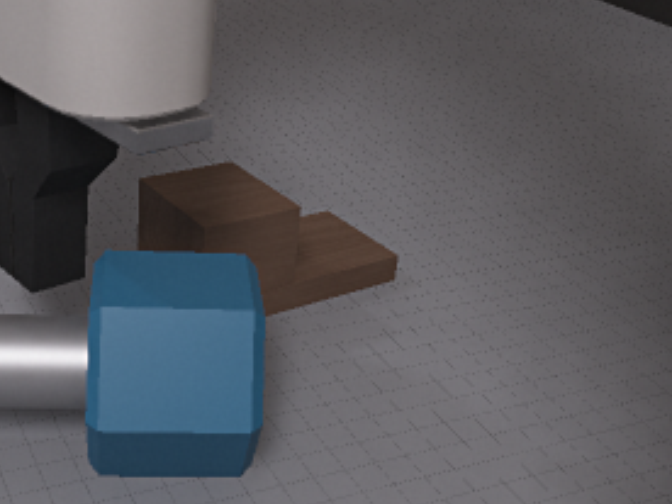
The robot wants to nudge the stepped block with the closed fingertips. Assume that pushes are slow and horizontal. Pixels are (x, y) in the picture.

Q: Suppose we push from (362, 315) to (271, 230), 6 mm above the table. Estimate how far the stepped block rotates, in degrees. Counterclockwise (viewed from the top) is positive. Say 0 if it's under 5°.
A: 59
